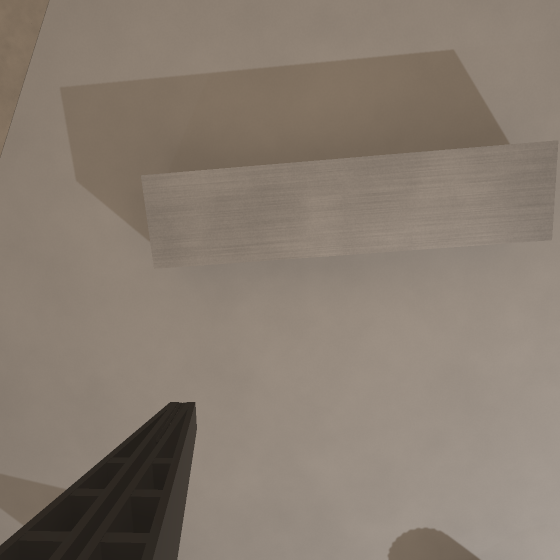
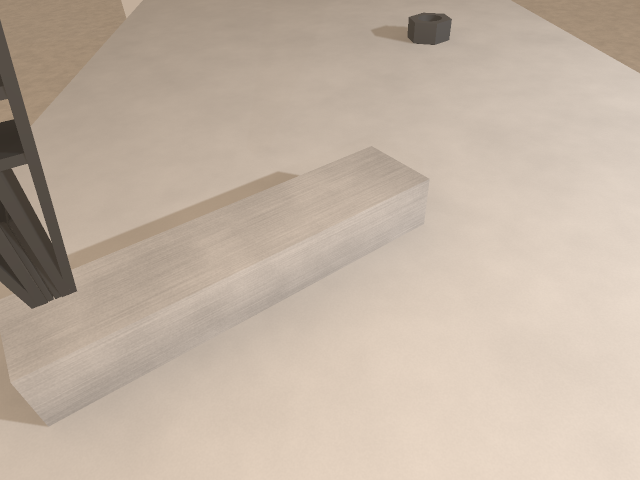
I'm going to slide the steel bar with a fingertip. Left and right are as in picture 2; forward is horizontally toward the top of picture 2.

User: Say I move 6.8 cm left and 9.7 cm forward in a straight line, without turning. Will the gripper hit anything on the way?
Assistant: No
